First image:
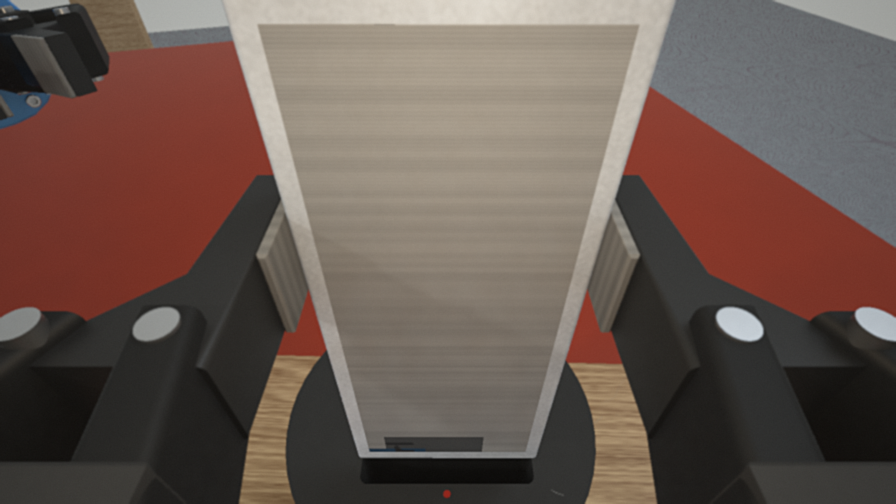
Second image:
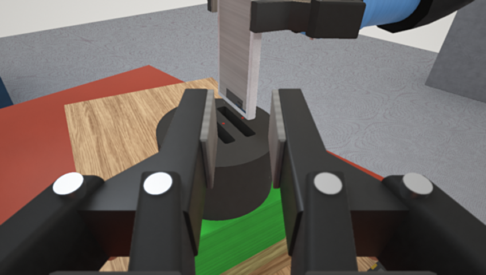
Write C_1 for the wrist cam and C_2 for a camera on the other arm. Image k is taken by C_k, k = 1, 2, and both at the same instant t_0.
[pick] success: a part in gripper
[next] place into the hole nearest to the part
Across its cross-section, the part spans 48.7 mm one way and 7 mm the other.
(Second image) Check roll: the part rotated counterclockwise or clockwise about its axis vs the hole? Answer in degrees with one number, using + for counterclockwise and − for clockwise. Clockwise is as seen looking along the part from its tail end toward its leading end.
0

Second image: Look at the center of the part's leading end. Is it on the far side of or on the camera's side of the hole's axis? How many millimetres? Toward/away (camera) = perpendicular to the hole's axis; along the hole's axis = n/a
Far side, 0.1 mm

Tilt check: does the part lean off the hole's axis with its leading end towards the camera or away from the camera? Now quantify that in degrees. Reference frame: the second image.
0°

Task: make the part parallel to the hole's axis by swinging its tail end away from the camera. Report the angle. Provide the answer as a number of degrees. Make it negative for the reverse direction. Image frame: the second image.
0
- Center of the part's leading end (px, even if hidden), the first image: (447, 447)
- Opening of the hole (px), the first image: (447, 467)
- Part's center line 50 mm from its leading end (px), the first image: (447, 339)
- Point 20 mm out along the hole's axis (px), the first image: (446, 436)
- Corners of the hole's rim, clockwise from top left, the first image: (363, 450), (530, 450), (534, 484), (358, 484)
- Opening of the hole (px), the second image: (235, 120)
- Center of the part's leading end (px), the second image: (235, 106)
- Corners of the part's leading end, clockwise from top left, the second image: (219, 95), (224, 94), (253, 119), (248, 120)
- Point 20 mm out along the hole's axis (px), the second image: (235, 99)
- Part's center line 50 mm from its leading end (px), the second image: (237, 45)
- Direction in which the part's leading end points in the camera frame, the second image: [-0.05, 0.81, 0.58]
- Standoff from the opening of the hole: 13.4 mm
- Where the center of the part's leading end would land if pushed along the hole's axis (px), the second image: (234, 120)
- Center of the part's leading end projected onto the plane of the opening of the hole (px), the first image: (447, 467)
